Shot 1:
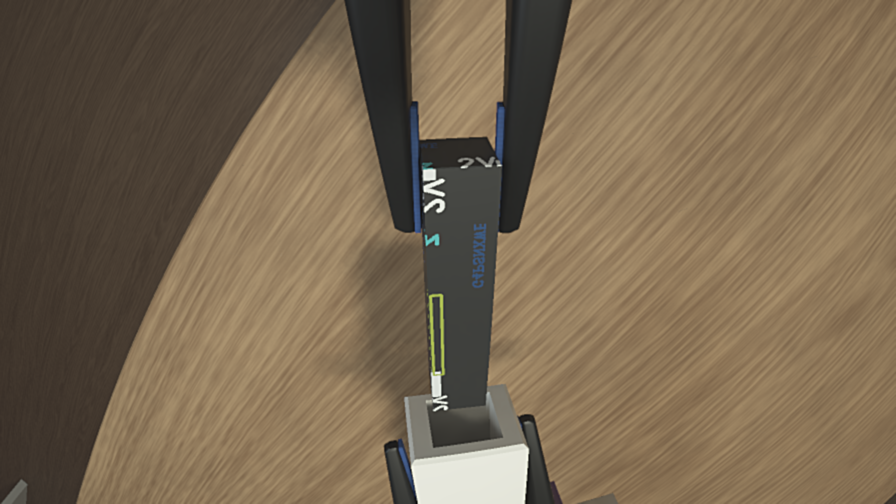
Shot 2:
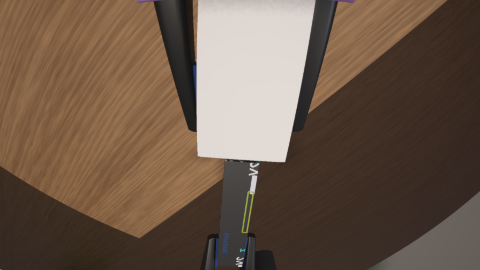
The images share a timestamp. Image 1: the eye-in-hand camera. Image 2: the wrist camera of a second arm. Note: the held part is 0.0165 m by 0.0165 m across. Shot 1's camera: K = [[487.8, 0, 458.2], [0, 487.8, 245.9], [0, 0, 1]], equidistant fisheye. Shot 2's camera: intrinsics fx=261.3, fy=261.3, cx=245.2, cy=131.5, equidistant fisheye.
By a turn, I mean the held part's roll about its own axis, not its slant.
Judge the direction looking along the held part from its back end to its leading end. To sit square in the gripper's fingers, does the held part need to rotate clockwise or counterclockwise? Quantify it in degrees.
clockwise, 8°
